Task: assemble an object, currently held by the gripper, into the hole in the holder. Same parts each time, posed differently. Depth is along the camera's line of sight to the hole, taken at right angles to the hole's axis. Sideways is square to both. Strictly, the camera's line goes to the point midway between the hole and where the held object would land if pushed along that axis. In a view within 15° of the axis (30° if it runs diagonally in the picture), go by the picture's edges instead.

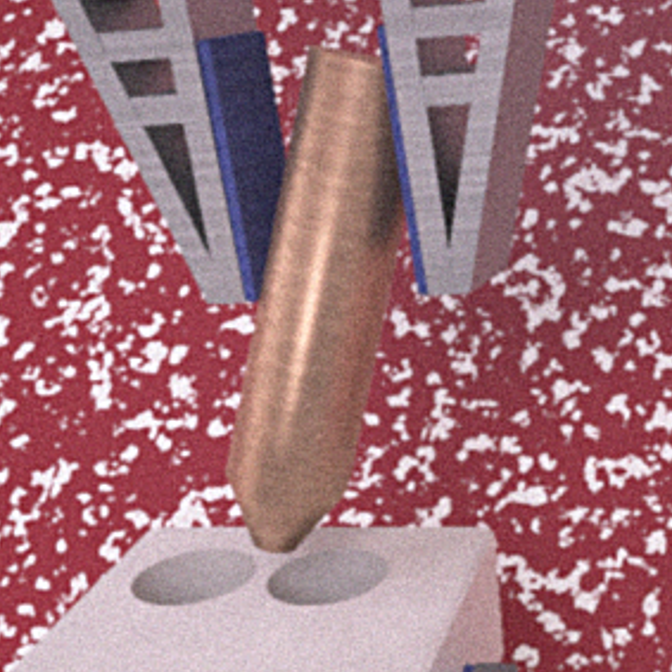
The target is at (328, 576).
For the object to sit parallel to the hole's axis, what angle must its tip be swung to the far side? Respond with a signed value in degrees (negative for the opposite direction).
2

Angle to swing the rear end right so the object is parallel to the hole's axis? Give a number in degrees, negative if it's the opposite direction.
-16

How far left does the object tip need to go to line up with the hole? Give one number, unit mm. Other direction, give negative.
-5.5
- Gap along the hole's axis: 5.1 mm

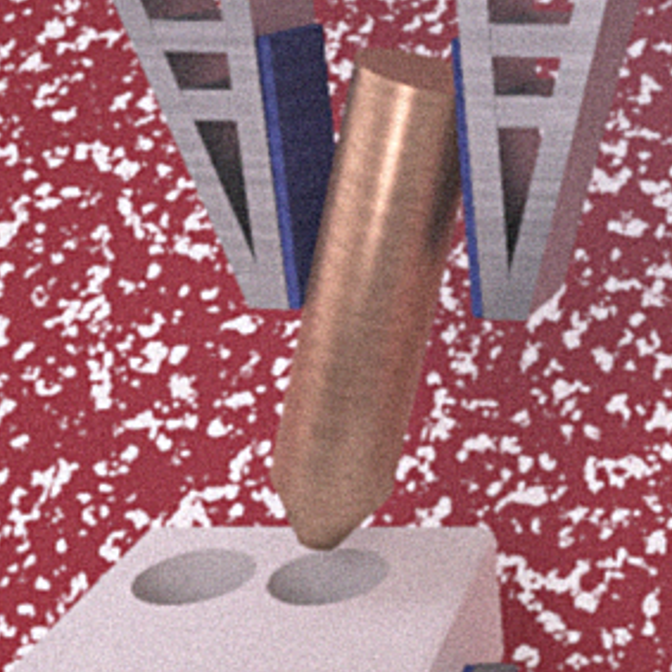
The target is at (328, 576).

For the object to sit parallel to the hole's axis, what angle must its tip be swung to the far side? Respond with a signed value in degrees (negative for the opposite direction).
-10

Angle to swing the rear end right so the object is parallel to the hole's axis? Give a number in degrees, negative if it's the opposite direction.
-15

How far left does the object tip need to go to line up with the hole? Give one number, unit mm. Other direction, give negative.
-0.6

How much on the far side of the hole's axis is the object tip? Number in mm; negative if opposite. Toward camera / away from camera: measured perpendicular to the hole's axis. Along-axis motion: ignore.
-1.7
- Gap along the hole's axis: 5.9 mm

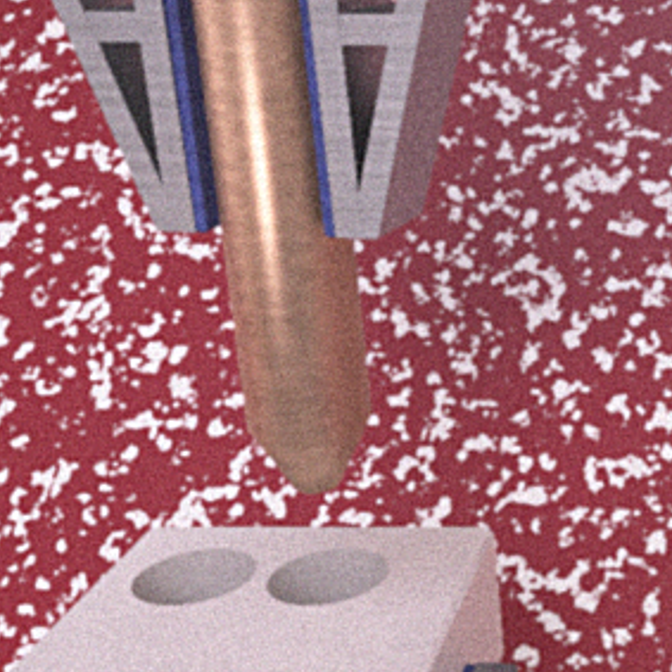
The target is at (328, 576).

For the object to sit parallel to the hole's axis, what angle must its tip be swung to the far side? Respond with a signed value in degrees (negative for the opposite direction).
0

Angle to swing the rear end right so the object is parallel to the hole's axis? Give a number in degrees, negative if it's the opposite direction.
0

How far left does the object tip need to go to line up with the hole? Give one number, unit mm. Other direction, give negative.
0.0

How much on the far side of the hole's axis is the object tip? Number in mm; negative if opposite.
0.0
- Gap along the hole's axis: 12.0 mm

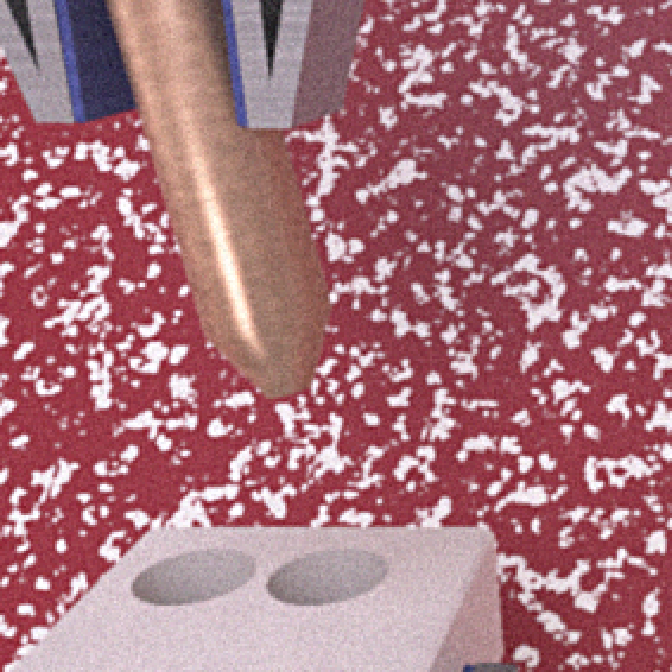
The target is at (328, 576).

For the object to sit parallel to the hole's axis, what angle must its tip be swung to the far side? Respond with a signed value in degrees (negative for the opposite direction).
13

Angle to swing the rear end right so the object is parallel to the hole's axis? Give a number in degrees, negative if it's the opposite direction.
9

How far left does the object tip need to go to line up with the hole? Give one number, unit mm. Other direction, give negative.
-1.8

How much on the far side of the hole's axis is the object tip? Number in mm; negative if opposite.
-3.0
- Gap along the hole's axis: 25.1 mm

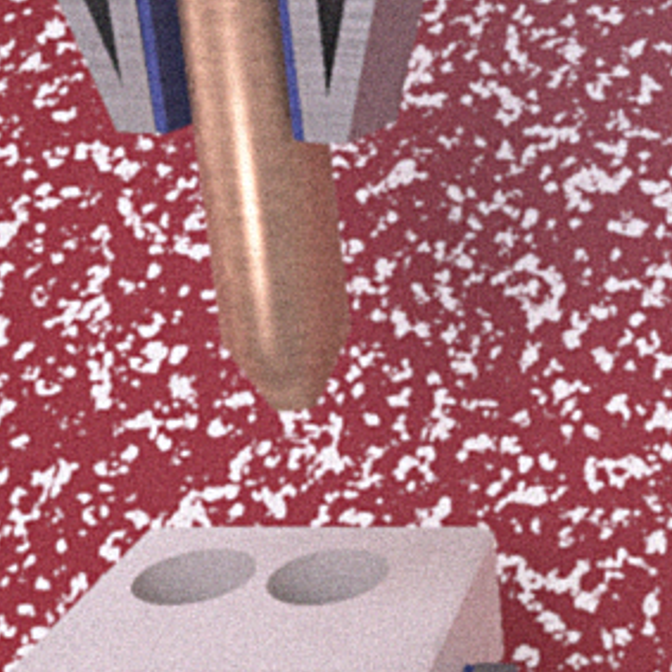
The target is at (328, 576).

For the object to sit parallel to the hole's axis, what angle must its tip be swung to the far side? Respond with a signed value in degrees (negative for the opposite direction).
5

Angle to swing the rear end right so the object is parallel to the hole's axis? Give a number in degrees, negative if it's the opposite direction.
0

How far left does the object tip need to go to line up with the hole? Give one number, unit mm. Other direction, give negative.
-1.4

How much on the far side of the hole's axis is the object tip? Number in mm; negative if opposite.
-2.2
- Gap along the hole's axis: 23.1 mm

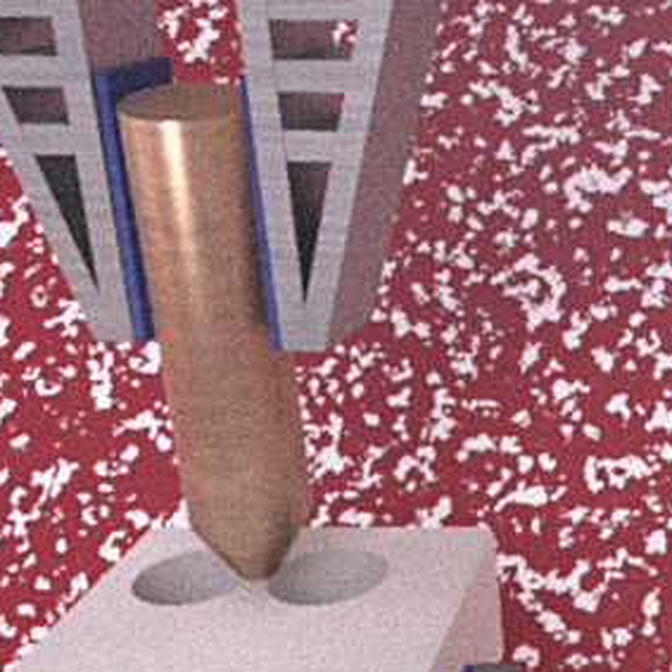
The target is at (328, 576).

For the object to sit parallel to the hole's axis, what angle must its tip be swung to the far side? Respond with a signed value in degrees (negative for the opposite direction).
-8

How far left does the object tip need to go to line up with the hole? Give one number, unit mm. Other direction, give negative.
-7.6
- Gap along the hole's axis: 1.2 mm
